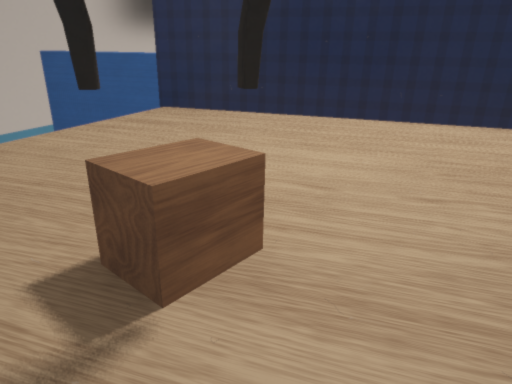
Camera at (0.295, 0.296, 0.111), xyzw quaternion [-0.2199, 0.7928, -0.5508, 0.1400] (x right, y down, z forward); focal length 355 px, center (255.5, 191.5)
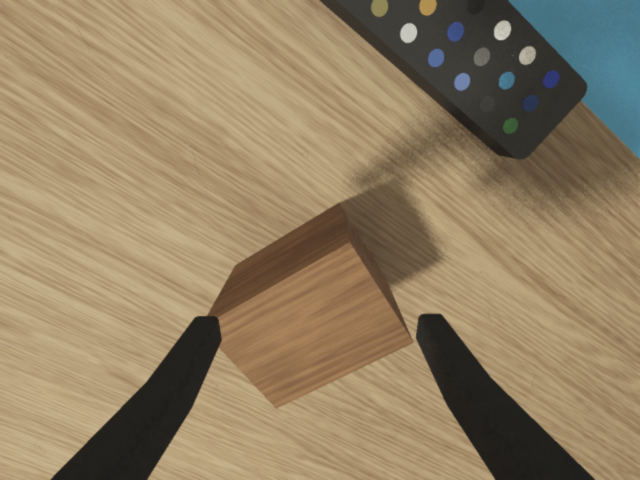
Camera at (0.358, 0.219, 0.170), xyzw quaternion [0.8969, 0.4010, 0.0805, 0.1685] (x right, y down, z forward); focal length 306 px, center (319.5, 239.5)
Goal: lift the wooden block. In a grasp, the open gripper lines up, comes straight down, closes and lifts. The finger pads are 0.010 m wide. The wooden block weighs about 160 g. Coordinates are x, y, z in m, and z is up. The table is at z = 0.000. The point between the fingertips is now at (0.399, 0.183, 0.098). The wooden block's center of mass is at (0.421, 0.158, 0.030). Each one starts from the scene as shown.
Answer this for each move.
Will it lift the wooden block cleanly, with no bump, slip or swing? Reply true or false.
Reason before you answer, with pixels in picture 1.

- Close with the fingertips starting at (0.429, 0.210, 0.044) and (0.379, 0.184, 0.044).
Open fingertips: (87, 216) and (214, 220)
Their height above the table: 0.044 m
Way in: clear.
The fingers overlap it by 0.017 m from their tips.
They only catch its edge, so the first finger pushes it aside.
Answer: false

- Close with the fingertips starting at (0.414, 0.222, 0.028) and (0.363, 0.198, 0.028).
Open fingertips: (91, 271) and (226, 280)
Their height above the table: 0.028 m
Way in: clear.
Between the pads: nothing. They close 0.009 m to the side of it.
Answer: false
